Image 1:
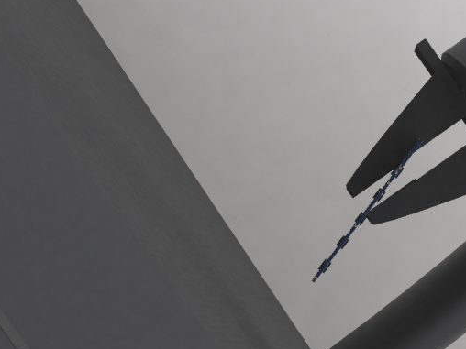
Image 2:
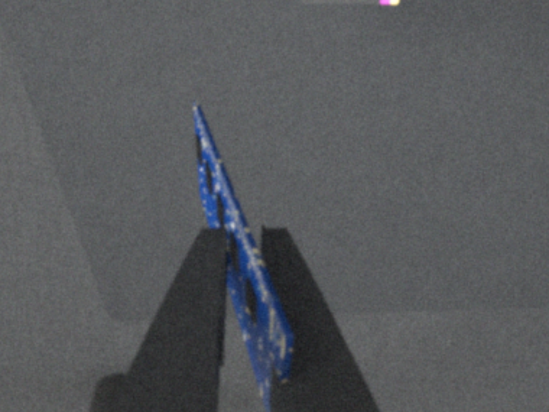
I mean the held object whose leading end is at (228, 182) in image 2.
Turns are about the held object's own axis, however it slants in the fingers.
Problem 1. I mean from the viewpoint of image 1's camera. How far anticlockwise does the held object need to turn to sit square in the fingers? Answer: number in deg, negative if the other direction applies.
-17
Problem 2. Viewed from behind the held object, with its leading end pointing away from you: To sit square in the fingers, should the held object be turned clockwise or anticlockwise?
Anticlockwise
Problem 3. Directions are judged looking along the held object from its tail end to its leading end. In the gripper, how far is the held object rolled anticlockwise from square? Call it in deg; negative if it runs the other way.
-17
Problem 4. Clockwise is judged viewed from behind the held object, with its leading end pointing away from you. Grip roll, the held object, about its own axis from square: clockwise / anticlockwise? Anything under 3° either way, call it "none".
Clockwise
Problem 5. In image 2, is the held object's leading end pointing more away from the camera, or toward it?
Toward
